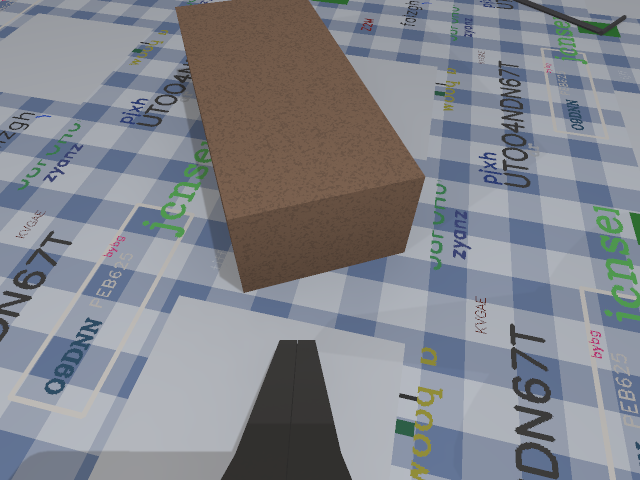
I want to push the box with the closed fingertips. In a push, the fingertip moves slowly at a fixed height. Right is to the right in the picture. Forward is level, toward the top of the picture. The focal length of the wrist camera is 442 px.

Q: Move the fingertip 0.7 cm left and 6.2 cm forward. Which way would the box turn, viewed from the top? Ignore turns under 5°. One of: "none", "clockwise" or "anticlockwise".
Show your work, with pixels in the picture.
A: The push goes from (297, 348) to (284, 193).
In the picture, it goes mostly up.
The center of mass is at (278, 117). Projected to the push's height, it's at (279, 141).
The push's line passes through the center of mass.
Pushing up, through the center of mass, slides it with almost no turn.
Answer: none
